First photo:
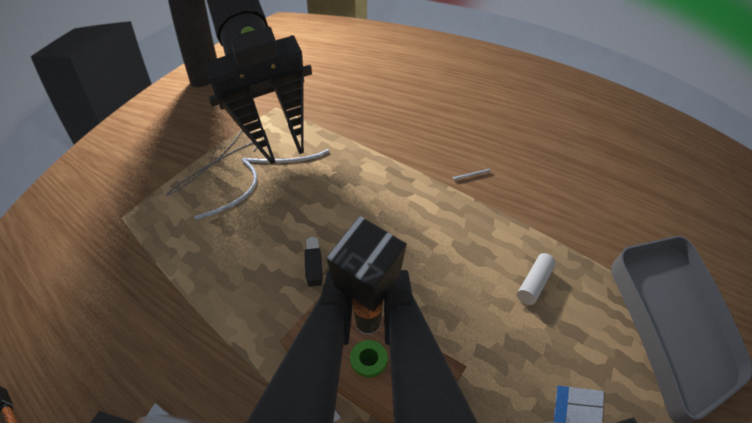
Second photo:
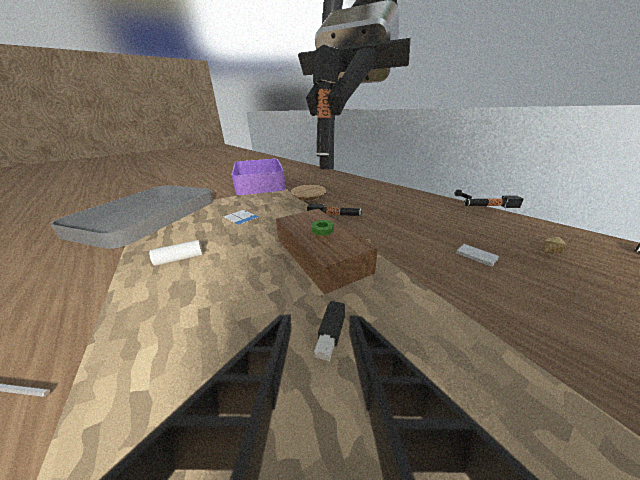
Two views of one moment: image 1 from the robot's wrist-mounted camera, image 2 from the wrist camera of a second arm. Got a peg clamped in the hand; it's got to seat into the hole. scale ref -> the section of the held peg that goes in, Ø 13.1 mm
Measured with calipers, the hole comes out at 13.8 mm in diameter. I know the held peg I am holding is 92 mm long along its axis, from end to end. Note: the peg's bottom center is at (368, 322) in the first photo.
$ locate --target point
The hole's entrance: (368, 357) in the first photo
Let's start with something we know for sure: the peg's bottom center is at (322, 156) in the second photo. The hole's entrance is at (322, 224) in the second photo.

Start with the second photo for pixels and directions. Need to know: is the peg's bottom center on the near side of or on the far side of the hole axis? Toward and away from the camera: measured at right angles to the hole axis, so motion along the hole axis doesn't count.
Far side

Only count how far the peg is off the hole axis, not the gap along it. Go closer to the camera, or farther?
Closer.

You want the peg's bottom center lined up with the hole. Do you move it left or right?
Left

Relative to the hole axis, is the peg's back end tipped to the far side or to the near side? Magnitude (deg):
Far side, 10°

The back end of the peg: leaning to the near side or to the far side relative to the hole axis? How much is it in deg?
Far side, 10°

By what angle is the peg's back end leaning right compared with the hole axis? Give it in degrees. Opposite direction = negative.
4
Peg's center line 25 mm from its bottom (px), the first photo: (367, 310)
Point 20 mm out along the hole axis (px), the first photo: (368, 348)
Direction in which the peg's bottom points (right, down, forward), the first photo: [-0.02, 0.52, 0.86]
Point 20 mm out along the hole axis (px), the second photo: (322, 208)
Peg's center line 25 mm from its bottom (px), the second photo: (323, 130)
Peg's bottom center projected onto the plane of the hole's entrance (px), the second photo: (323, 222)
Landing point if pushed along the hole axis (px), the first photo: (370, 364)
